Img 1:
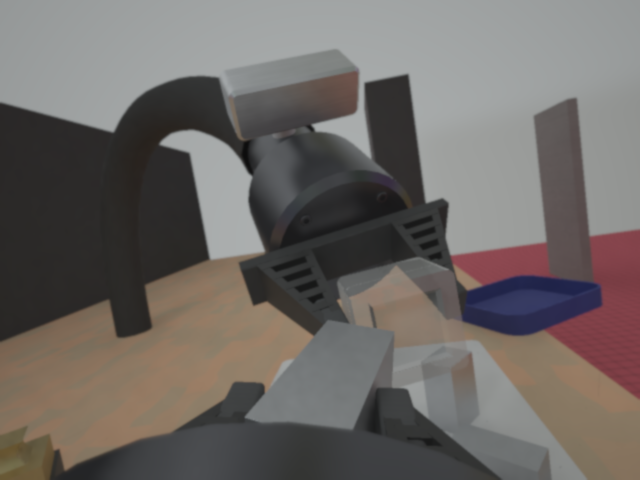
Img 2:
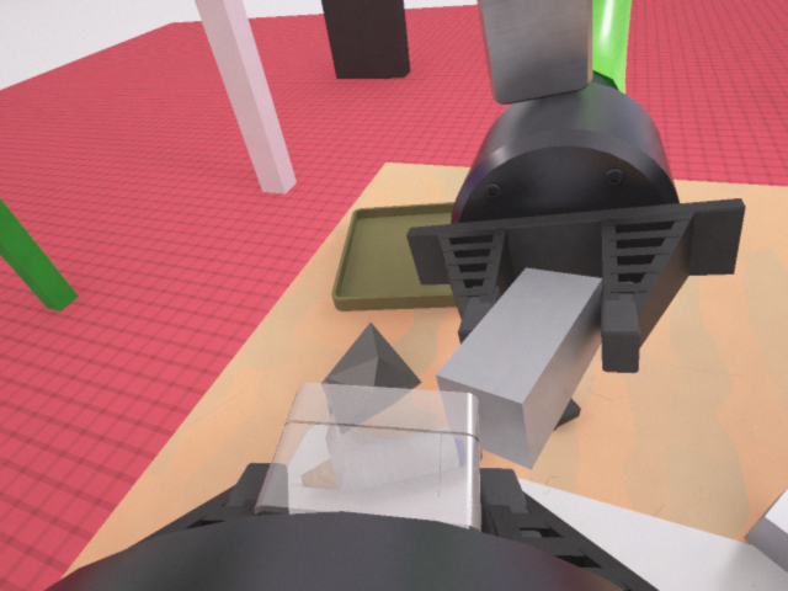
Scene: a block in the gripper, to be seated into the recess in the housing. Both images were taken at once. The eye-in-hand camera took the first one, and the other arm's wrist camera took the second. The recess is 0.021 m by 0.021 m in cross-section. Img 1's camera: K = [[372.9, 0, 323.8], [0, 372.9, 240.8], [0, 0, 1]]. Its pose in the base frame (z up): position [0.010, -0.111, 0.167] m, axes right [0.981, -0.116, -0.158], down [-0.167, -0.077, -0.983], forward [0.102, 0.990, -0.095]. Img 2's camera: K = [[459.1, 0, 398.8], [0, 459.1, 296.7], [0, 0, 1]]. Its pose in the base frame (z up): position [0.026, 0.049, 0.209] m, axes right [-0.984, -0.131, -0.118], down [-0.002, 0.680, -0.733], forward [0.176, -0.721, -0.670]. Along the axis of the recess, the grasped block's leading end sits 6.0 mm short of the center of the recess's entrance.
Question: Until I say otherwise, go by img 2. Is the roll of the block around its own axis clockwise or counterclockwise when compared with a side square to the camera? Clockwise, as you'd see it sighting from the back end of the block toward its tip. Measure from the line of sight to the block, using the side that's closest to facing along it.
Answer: clockwise
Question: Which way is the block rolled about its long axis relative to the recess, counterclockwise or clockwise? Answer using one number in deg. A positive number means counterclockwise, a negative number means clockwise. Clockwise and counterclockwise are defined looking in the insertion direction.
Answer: -14
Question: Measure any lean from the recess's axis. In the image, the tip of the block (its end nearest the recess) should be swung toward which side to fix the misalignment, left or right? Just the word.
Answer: right
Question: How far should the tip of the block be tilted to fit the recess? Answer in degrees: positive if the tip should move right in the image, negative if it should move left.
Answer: +30°
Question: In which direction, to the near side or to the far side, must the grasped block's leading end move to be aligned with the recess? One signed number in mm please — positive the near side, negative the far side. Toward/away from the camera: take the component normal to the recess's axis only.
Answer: -0.6
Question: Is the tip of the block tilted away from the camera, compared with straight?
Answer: Yes
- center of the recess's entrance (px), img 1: (412, 332)
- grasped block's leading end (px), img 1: (359, 356)
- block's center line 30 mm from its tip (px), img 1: (322, 423)
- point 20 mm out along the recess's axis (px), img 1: (440, 359)
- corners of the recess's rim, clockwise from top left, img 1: (374, 309), (437, 292), (448, 353), (387, 371)
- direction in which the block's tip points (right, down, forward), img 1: [0.36, -0.21, 0.91]
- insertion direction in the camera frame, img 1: [-0.15, -0.13, 0.98]
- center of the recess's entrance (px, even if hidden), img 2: (390, 440)
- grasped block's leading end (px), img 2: (482, 421)
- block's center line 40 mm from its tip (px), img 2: (556, 315)
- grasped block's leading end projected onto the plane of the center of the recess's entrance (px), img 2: (483, 447)
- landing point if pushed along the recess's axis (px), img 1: (354, 348)
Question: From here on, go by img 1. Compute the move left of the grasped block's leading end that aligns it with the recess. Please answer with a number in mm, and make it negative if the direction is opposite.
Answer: -18.6
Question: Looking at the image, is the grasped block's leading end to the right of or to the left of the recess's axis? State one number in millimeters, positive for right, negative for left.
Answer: -18.6
